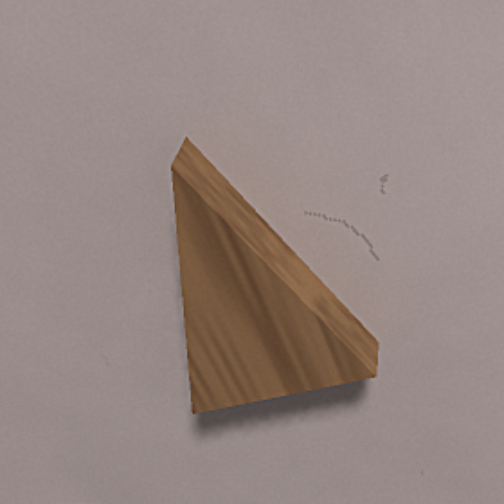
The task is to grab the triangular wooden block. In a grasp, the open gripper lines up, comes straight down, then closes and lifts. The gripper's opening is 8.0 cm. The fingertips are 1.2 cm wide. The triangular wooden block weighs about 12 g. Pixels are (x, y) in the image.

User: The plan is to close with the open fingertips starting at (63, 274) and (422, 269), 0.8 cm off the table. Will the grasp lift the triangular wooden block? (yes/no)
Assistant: yes
